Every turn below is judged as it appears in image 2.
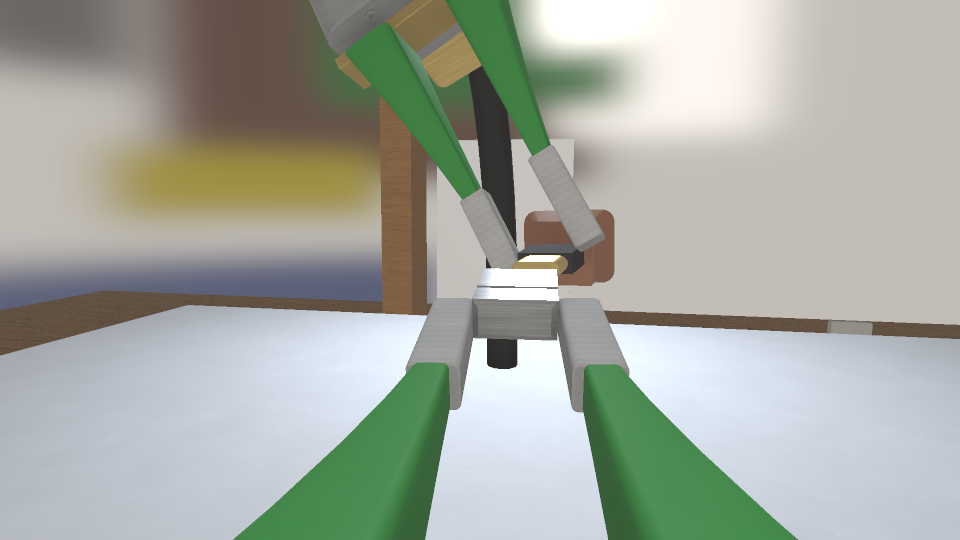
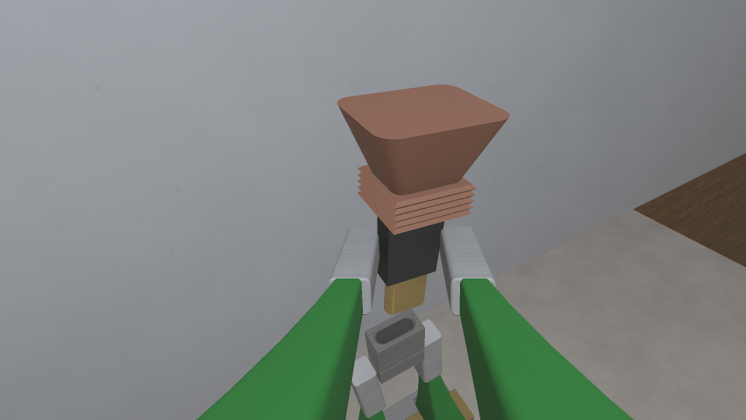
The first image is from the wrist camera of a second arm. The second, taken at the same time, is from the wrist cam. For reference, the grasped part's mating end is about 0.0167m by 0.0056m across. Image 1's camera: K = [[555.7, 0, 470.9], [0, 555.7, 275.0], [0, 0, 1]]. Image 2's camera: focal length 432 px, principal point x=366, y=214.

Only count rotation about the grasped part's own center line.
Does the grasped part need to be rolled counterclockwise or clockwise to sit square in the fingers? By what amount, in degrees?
Clockwise, 29 degrees
